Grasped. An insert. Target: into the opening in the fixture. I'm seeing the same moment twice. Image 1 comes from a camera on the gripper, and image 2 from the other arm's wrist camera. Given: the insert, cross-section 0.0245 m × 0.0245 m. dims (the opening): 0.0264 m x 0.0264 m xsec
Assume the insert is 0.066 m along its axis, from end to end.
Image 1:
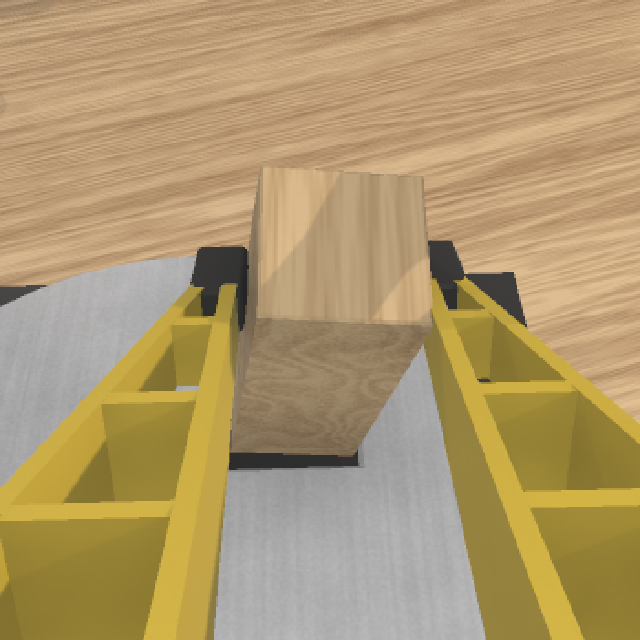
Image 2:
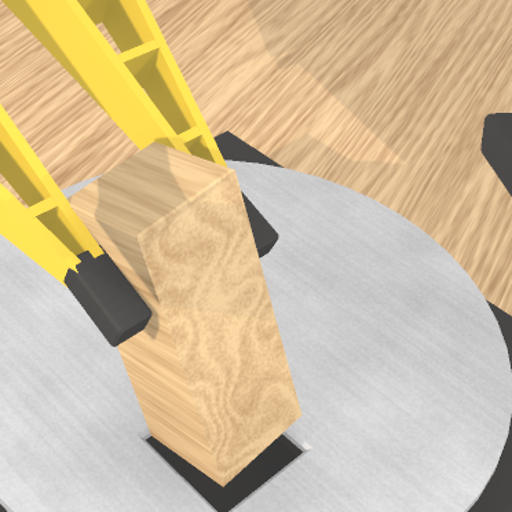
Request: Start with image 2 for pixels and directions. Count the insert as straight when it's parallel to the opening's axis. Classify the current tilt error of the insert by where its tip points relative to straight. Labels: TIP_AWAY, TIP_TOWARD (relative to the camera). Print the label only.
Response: TIP_TOWARD

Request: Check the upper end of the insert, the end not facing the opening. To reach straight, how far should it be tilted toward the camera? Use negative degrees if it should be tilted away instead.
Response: 5°

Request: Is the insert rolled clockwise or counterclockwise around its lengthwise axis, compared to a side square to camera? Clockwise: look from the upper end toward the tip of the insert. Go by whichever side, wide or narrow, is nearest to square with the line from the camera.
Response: Counterclockwise

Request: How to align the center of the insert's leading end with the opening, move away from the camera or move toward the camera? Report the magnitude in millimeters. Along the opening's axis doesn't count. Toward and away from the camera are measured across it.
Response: 0.0 mm

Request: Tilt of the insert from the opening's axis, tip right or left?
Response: Right

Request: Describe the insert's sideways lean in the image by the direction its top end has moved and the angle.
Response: Left, 18°
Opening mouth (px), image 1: x=292, y=411
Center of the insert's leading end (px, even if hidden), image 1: x=292, y=396
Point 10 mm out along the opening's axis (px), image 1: x=291, y=382
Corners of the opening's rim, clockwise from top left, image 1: x=232, y=363, x=352, y=359, x=359, y=463, x=227, y=467
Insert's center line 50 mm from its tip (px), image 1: x=328, y=290
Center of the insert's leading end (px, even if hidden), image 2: x=226, y=427
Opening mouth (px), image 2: x=224, y=441
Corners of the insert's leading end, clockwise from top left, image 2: x=154, y=436, x=228, y=375, x=299, y=417, x=223, y=486
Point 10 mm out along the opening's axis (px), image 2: x=227, y=413
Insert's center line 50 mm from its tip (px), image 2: x=167, y=250
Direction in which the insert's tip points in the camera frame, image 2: [0.26, 0.83, 0.49]
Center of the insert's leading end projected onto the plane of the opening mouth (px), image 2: x=224, y=441
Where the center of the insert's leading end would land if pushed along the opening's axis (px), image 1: x=292, y=411
